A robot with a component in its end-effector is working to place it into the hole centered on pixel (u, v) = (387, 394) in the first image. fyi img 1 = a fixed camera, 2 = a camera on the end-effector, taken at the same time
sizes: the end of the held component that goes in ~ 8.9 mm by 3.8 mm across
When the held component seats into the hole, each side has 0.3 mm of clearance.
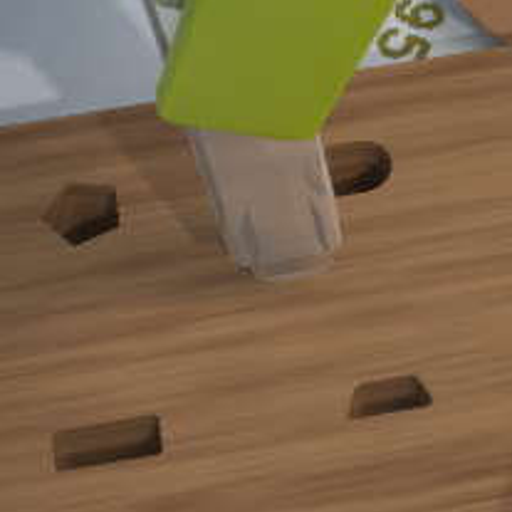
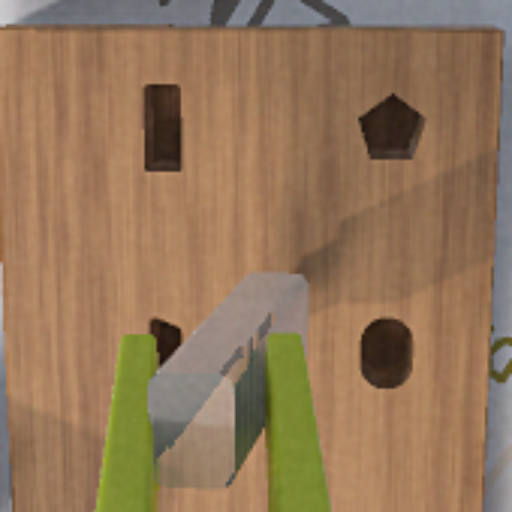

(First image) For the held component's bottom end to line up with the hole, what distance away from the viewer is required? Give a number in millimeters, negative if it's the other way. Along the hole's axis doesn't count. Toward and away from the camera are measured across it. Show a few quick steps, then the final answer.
The first image: tip at (296, 270), hole at (387, 394)
The second image: tip at (287, 300), hole at (166, 351)
Let g be the gap along the axis, d the offset away from the first image's camera, and s the offset to the right in the first image
s ≈ -7.1 mm
In the first image it looks 15.9 mm out along the axis: 0.5 g + 0.87 d + 0.03 s = 15.9
In the second image it looks 13.1 mm across the axis (right is positive): 0.91 d + 0.42 s = 13.1
Solving: g = 1.5 mm, d = 17.7 mm
Answer: -17.7

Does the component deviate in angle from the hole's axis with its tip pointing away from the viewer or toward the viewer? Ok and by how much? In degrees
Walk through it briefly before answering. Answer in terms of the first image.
If it were straight, the component would be seen about 33° from end-on
It's seen about 27° from end-on
Its tail end leans 33 - 27 = 6° toward the viewer, so its tip points away from the viewer
Answer: 6 degrees away
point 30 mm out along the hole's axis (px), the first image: (359, 248)
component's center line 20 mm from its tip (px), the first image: (272, 189)
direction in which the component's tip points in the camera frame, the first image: [-0.01, 0.35, 0.94]
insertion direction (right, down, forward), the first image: [-0.01, 0.47, 0.89]
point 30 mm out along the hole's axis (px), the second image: (142, 409)
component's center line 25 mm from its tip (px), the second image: (259, 339)
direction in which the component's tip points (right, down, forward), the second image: [0.16, -0.25, 0.95]
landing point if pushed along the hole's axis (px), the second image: (287, 298)
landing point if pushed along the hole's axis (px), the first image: (298, 277)
